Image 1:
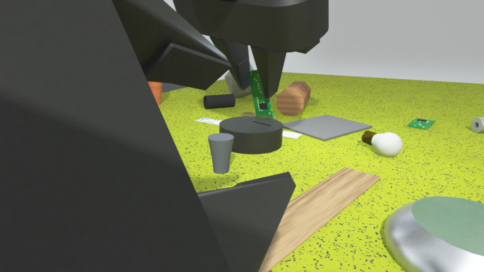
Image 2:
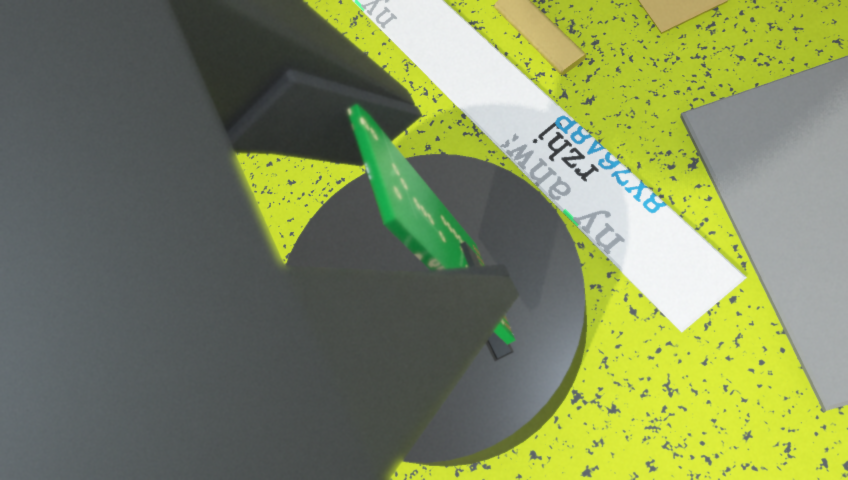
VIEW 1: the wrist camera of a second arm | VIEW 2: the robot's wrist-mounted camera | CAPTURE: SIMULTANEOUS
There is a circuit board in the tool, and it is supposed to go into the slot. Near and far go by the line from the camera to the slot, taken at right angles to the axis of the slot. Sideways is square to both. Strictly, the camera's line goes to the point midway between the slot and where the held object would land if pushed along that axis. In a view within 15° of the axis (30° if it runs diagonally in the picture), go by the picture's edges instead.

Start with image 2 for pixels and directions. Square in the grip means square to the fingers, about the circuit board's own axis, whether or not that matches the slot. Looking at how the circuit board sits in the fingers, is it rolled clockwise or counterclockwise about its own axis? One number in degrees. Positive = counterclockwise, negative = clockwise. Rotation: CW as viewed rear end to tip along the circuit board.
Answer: -3

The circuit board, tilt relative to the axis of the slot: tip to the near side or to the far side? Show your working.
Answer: If it were straight, the circuit board would be seen about 18° from end-on
It's seen about 29° from end-on
Its rear end leans 29 - 18 = 11° to the far side, so its tip points to the near side
Final answer: Near side

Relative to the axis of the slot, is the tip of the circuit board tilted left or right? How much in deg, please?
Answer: Right, 6 deg

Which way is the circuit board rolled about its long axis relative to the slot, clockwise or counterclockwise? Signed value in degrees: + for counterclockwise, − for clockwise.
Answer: -4
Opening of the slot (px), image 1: x=261, y=123
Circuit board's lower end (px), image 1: x=265, y=118
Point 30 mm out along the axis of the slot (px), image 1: x=262, y=91
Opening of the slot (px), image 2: x=476, y=301
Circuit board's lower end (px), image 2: x=491, y=292
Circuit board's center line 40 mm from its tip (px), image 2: x=389, y=179
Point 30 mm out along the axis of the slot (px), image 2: x=441, y=247
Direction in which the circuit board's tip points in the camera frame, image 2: [0.41, 0.43, 0.80]
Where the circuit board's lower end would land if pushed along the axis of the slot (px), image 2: x=494, y=298
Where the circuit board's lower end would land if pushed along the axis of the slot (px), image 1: x=264, y=122

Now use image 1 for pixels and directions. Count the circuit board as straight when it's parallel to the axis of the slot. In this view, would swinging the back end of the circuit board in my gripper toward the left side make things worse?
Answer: Yes

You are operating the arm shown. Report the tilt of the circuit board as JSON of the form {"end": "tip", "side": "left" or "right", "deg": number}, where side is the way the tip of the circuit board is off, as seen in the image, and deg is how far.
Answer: {"end": "tip", "side": "right", "deg": 13}

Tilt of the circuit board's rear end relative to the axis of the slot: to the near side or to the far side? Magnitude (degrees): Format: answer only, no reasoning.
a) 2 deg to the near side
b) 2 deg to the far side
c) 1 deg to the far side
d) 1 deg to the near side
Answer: b

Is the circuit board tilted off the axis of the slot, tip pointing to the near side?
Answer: Yes
